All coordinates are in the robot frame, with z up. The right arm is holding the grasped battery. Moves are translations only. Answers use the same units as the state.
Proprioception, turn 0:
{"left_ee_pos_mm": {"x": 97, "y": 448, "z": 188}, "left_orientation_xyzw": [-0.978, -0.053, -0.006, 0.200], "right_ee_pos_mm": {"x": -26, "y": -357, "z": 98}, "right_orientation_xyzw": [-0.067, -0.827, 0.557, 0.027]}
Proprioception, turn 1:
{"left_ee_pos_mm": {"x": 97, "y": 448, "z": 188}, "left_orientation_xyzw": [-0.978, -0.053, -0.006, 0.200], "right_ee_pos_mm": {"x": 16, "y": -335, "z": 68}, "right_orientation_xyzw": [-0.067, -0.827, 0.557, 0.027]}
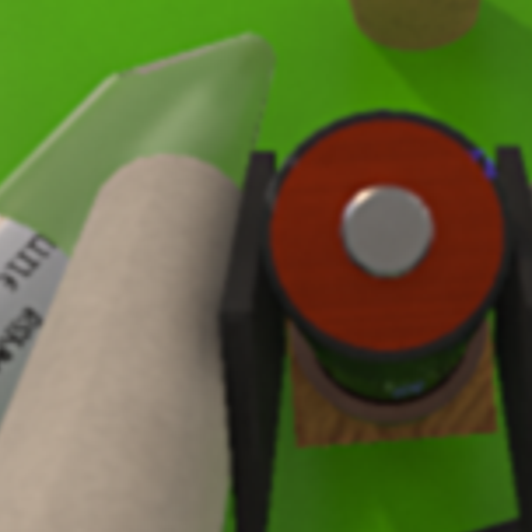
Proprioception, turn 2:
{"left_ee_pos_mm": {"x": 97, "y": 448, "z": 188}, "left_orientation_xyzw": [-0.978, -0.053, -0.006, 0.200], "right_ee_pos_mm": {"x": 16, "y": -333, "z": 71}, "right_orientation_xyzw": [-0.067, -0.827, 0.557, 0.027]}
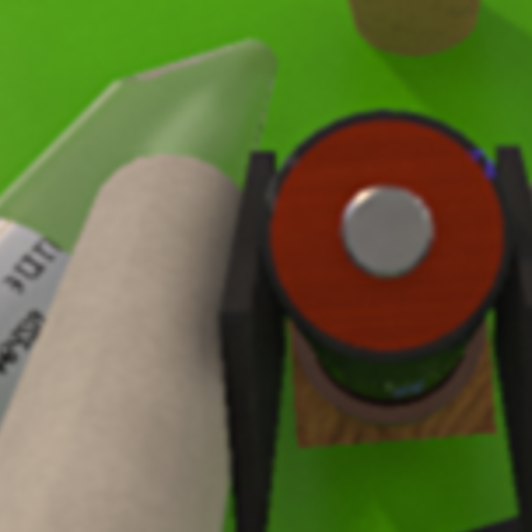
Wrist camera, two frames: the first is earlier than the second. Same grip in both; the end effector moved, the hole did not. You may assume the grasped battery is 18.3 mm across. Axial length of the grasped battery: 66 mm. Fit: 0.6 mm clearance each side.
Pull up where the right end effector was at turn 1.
{"x": 16, "y": -335, "z": 68}
